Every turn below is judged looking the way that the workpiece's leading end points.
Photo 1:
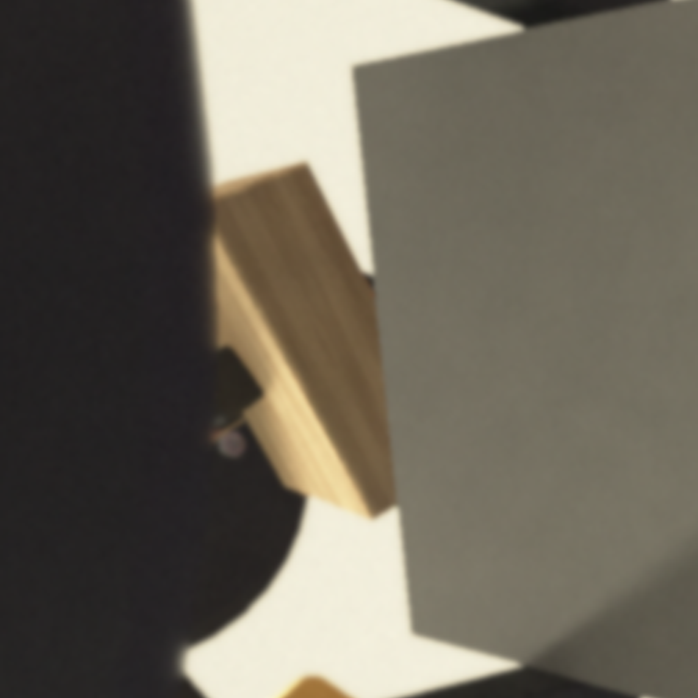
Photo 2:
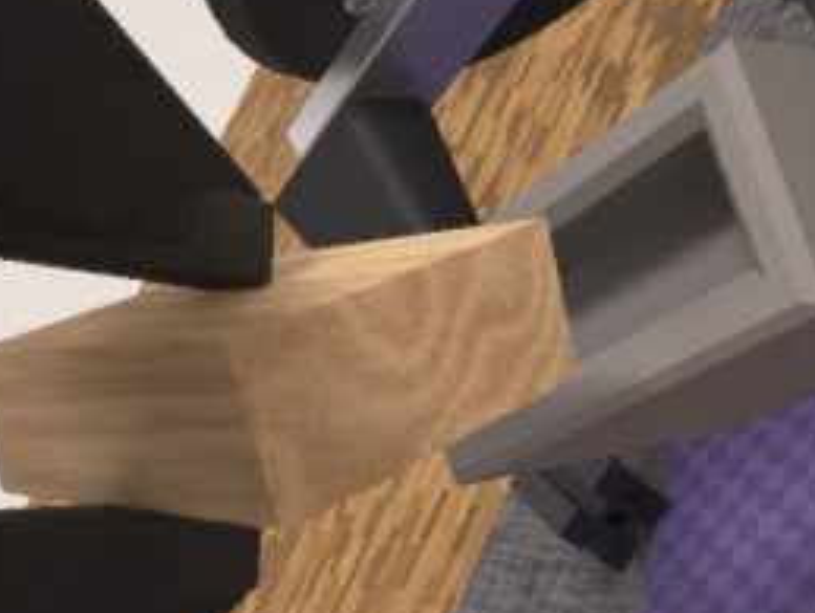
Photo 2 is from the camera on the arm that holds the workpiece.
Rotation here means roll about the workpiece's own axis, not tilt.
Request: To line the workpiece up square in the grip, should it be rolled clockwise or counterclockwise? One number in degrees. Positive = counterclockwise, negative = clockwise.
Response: -2
